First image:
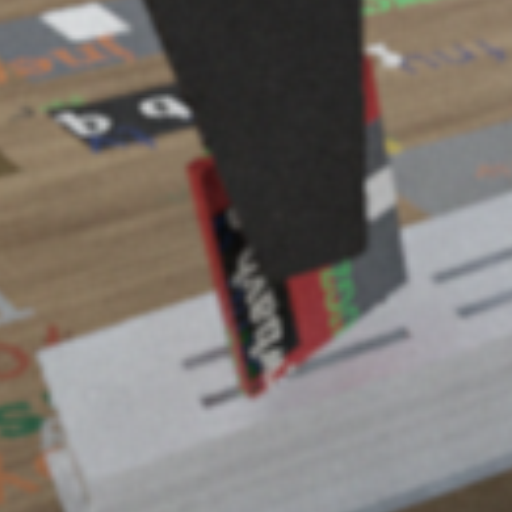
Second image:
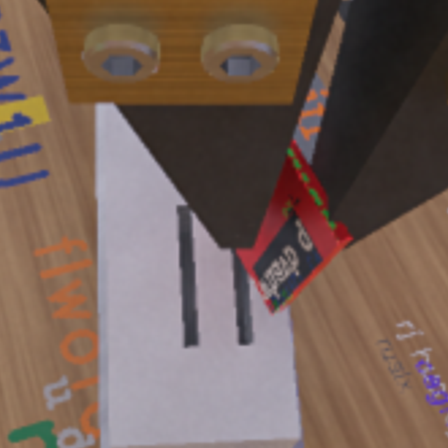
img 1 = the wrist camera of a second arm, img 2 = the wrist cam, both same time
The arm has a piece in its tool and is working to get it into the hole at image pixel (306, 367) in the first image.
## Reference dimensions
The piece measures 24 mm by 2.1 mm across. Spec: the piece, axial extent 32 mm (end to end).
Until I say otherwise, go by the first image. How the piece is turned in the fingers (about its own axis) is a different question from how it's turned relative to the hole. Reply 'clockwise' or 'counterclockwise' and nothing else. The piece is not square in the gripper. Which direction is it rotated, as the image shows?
counterclockwise
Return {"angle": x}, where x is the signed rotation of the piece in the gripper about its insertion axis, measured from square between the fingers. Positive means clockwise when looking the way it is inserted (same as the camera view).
{"angle": -27}
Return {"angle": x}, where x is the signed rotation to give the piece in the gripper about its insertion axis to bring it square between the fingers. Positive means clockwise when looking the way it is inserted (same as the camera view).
{"angle": 27}
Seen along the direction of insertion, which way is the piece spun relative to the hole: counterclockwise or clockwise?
It's spun counterclockwise.
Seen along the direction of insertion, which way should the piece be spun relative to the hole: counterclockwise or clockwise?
It should be spun clockwise.
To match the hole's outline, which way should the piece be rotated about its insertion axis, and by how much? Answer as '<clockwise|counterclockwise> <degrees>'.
clockwise 24
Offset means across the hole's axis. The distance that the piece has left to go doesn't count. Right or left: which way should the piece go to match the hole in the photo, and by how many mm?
Left, 3.0 mm
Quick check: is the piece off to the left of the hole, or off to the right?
It's off to the right.
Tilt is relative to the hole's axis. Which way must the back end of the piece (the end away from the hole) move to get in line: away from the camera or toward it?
Away from the camera
